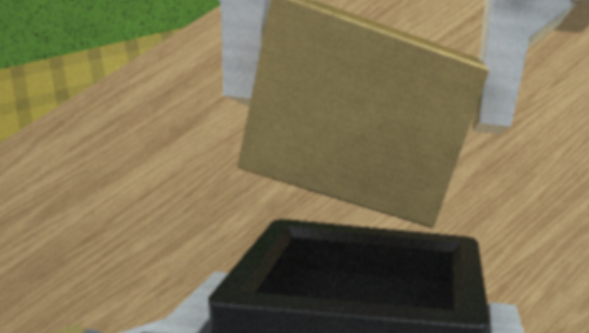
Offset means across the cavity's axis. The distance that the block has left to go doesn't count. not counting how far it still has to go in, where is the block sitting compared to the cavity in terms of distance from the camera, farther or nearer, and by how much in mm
farther, 4.7 mm
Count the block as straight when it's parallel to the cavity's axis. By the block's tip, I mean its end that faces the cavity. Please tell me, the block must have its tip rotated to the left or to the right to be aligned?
To the right.
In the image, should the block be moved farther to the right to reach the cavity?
Yes
